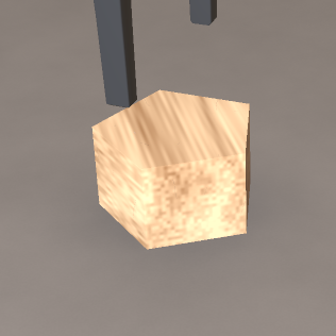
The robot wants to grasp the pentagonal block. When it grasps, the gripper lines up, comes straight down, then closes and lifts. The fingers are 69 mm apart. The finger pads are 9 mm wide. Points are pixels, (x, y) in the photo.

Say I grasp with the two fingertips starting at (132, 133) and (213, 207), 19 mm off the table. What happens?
It's held firmly, and lifts cleanly.
